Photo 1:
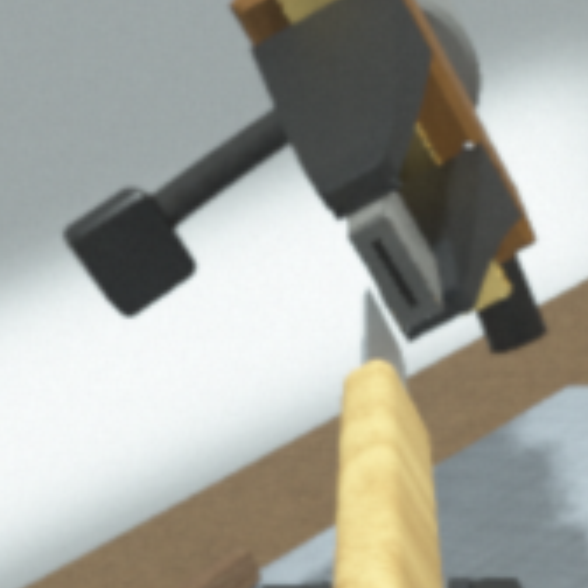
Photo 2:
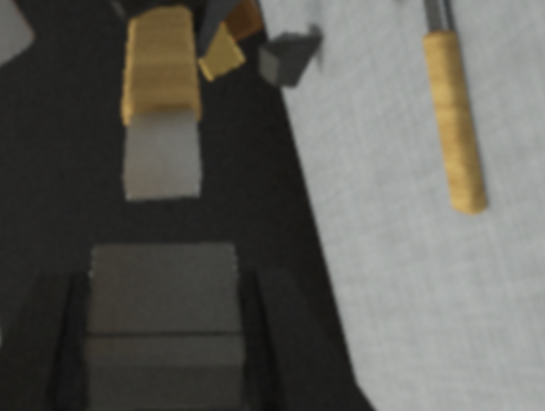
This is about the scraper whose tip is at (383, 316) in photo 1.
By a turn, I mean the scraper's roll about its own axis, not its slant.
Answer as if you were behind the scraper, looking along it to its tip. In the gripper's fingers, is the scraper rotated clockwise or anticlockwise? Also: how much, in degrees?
anticlockwise, 24.5 degrees
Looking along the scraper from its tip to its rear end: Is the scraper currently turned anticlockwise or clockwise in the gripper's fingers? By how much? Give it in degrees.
clockwise, 24.5 degrees
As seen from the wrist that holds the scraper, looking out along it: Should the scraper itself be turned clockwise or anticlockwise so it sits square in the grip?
clockwise
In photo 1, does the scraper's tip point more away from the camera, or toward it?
away
